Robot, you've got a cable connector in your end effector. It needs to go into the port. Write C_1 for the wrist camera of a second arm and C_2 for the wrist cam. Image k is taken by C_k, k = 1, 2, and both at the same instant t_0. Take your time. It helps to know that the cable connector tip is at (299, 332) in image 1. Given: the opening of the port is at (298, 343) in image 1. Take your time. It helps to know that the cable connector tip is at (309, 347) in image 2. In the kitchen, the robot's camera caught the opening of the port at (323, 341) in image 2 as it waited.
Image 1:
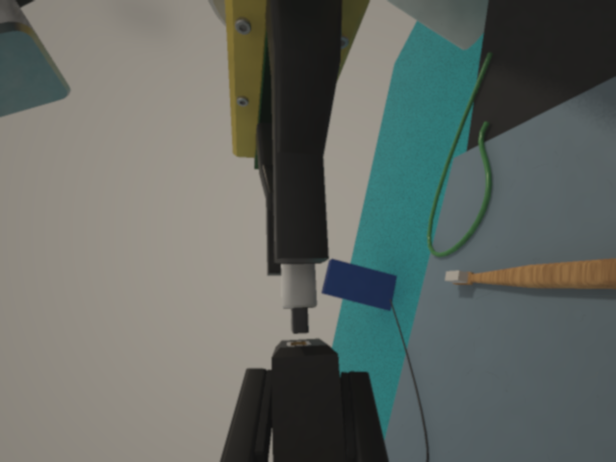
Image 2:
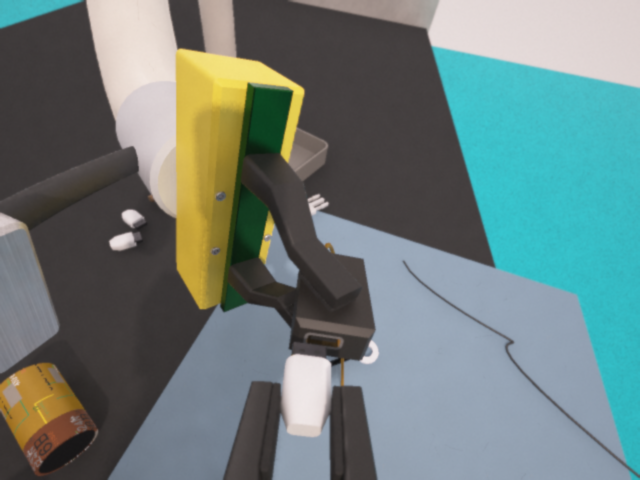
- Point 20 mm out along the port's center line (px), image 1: (295, 277)
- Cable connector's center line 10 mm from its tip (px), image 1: (298, 297)
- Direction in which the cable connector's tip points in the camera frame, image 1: [0.04, 0.96, -0.27]
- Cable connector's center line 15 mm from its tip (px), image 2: (306, 387)
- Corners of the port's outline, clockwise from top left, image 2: (308, 334), (341, 339), (338, 347), (305, 342)
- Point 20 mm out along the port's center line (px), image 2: (322, 393)
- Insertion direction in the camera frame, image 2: [0.02, -0.54, 0.84]
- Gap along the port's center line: 3.4 mm
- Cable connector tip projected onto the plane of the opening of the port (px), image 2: (309, 339)
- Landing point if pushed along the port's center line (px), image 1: (300, 344)
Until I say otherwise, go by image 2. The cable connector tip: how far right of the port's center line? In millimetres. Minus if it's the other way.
-5.1
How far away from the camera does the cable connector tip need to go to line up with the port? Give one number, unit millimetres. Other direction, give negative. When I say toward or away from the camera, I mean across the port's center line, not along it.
0.5
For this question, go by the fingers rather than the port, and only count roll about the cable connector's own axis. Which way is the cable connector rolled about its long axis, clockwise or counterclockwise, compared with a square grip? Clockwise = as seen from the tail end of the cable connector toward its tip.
Clockwise
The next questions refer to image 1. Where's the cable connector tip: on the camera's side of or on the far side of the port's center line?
Camera's side
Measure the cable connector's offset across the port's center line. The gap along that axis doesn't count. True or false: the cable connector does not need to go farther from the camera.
False
